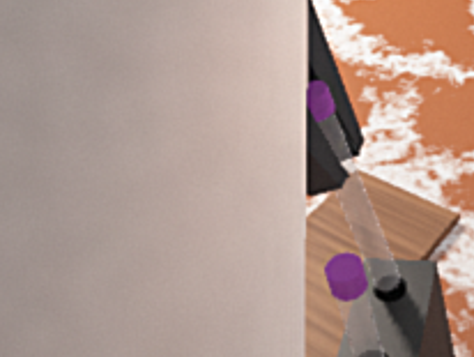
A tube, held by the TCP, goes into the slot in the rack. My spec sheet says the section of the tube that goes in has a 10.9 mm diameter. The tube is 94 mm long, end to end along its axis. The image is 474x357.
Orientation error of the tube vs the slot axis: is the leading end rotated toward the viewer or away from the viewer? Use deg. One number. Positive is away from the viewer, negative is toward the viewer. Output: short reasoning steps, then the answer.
Leading end at [387, 281]
50 mm back along its center line: [348, 187]
If it were straight, that would be at [365, 188]
The difference has a component of 6.0 px away from the viewer
At about 1.76 px/mm, that's 6.0 / 1.76 = 3.4 mm
Its back end leans asin(3.4 / 50) = 4° that way, so its leading end points toward the viewer
Final answer: -4

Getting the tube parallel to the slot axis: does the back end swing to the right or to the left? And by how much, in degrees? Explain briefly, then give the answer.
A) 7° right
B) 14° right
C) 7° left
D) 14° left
Leading end at [387, 281]
50 mm back along its center line: [348, 187]
If it were straight, that would be at [365, 188]
The difference has a component of 15.4 px to the left
At about 2.68 px/mm, that's 15.4 / 2.68 = 5.7 mm
Its back end leans asin(5.7 / 50) = 7° that way, so its leading end points to the right
Final answer: A
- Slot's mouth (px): [390, 288]
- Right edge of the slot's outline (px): [405, 285]
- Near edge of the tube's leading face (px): [390, 290]
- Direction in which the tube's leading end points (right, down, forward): [0.33, 0.83, 0.44]
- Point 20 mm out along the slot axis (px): [381, 253]
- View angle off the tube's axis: 47°
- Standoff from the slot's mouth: 4.7 mm
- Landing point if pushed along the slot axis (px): [389, 289]
